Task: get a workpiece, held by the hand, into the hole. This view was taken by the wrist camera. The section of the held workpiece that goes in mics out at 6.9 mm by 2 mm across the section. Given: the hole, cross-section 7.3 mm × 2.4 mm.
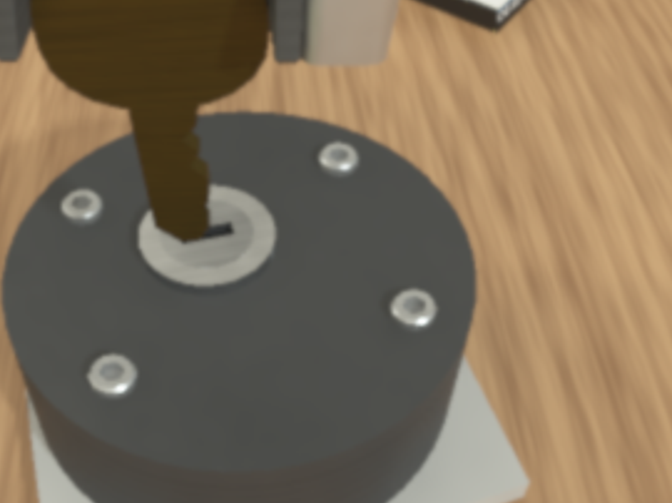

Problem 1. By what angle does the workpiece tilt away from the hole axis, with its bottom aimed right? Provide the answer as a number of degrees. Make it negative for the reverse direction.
3
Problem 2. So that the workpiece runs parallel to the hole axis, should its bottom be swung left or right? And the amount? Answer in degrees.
left, 3°
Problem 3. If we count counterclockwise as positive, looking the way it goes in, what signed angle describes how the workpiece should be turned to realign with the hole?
13°
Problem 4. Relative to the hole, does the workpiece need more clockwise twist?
No.
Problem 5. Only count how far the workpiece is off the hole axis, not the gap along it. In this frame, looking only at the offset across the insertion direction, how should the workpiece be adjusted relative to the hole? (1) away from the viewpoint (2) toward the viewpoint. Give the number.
1
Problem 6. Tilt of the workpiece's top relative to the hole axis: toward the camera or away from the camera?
toward
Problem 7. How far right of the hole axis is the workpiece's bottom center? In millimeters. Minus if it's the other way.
-2.0
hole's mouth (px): (206, 233)
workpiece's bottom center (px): (190, 233)
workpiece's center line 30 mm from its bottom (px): (154, 39)
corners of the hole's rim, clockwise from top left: (178, 231), (230, 221), (235, 234), (182, 244)
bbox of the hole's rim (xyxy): [178, 221, 235, 244]
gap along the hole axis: 19.0 mm
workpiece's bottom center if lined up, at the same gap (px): (199, 129)
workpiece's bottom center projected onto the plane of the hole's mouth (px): (199, 335)
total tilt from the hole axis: 9°
